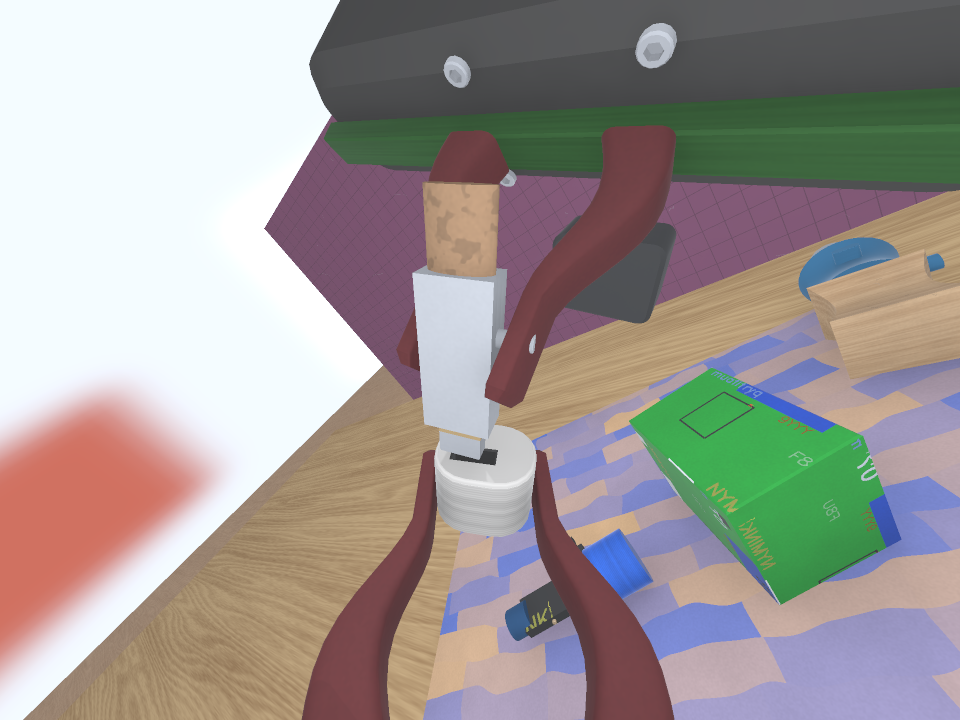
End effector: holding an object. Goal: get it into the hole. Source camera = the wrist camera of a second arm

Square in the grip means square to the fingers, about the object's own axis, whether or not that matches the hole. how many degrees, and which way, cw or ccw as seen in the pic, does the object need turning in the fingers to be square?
15° cw
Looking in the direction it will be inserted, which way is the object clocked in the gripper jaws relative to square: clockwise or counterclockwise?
Counterclockwise
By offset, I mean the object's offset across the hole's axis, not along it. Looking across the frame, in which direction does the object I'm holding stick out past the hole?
To the left.
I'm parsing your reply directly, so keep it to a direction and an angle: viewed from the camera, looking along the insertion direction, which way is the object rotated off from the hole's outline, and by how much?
clockwise 9°
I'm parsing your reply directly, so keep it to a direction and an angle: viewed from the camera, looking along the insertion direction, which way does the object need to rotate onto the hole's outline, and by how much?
counterclockwise 9°
